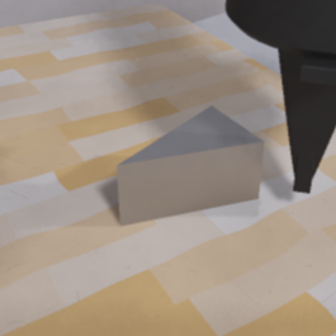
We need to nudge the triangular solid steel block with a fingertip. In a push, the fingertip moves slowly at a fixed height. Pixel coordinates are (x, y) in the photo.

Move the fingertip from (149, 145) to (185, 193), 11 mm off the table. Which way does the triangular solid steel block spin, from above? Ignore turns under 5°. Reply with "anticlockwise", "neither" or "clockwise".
anticlockwise
